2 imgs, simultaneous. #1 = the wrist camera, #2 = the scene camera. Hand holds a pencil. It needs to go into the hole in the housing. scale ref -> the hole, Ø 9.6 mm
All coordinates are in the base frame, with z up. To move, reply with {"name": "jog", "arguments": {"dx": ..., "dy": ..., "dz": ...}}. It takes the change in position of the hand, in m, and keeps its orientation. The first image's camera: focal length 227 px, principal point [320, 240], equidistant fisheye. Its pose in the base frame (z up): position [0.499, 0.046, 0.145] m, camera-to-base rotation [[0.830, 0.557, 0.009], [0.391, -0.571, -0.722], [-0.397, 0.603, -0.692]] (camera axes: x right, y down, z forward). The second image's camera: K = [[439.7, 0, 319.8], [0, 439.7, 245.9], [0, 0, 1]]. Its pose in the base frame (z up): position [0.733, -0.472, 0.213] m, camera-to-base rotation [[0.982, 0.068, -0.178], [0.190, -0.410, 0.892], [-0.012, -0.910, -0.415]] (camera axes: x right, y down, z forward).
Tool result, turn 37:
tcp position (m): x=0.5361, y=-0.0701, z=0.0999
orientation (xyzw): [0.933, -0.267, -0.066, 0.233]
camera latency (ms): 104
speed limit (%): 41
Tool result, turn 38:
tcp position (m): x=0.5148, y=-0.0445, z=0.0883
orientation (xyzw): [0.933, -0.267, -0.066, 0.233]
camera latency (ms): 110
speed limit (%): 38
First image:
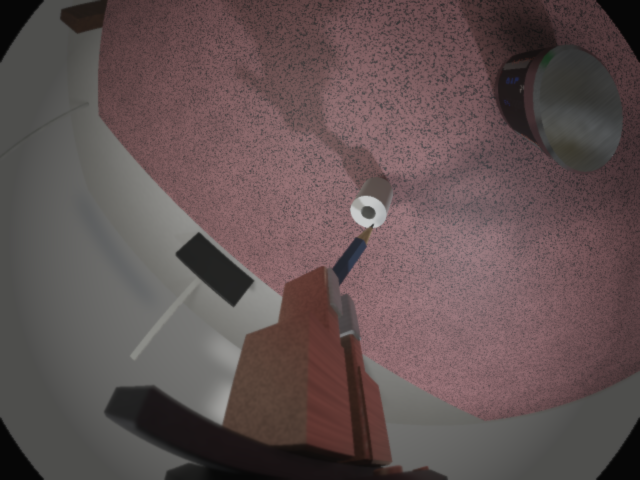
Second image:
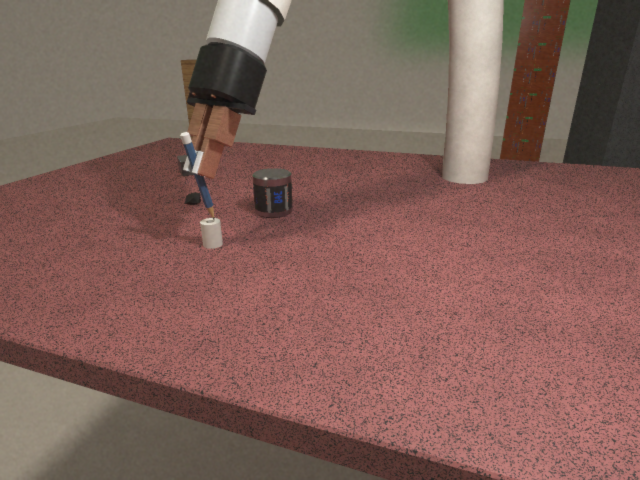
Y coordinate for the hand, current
-0.0445
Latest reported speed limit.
38%
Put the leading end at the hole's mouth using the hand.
{"name": "jog", "arguments": {"dx": -0.0066, "dy": 0.0027, "dz": -0.0027}}
